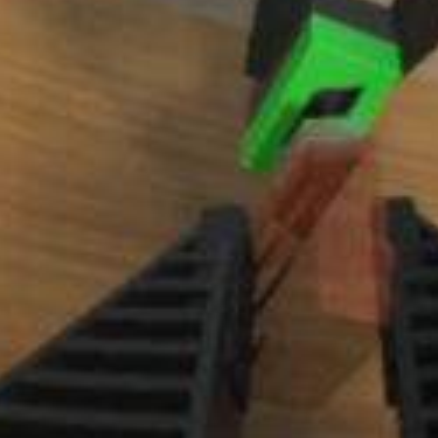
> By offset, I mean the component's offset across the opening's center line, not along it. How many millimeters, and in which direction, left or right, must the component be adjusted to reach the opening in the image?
2 mm, right
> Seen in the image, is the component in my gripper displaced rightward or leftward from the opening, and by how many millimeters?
Leftward, 2 mm
